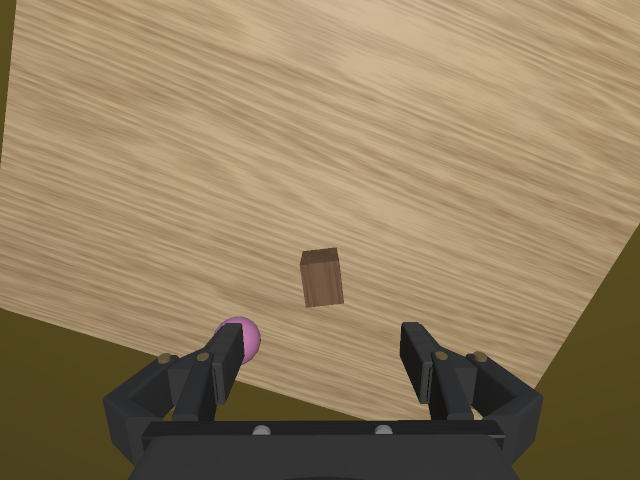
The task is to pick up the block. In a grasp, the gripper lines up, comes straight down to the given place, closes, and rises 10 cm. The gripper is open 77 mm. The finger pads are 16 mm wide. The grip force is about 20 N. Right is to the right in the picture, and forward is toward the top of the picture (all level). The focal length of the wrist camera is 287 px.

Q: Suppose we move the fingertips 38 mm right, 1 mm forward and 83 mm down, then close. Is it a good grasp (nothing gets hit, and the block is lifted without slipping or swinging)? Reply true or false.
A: false
